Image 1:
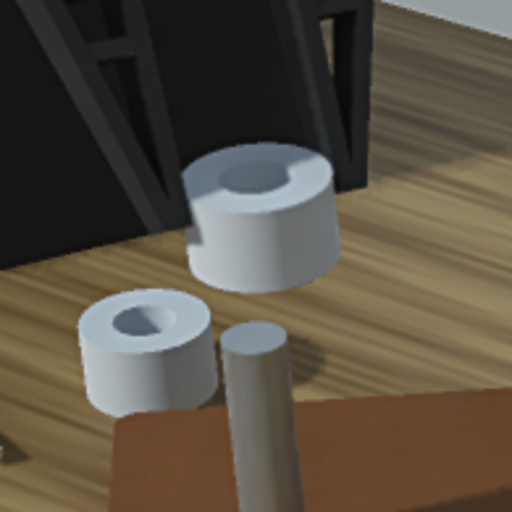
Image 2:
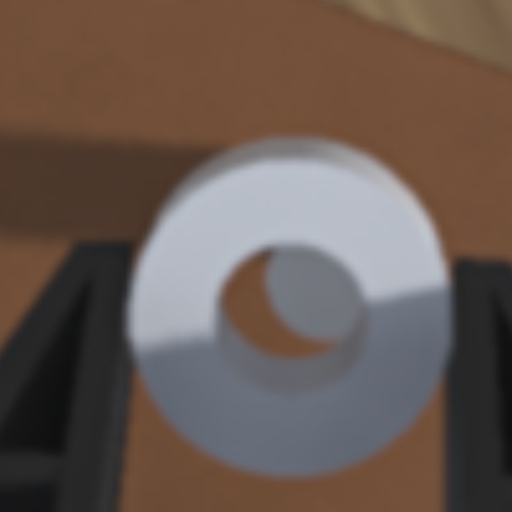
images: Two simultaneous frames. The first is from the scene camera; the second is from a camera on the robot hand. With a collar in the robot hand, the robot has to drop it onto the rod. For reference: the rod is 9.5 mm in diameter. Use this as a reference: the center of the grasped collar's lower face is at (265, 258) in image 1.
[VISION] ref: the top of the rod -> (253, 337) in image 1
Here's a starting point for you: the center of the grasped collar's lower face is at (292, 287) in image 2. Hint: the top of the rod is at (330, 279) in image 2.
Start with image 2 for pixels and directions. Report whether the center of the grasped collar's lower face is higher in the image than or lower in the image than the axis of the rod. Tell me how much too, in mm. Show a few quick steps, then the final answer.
Leading end at (292, 287), rod at (330, 279)
Gap along the axis ≈ 13.1 mm
Pushed straight on, it lands at (296, 258)
Its miss has a component of 20.3 px toward the top of the picture
Scale that way ≈ 13.12 px/mm
Offset = 20.3 / 13.12 = 1.5 mm
Final answer: higher, 1.5 mm
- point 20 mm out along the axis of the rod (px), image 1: (240, 214)
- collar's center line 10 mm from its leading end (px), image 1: (257, 195)
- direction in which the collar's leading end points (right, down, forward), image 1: [0.00, 0.82, 0.57]
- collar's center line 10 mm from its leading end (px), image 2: (291, 312)
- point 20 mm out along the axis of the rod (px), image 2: (327, 326)
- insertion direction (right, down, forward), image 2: [0.07, -0.20, 0.98]
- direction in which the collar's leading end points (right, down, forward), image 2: [0.05, -0.20, 0.98]
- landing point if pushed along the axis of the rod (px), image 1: (273, 338)
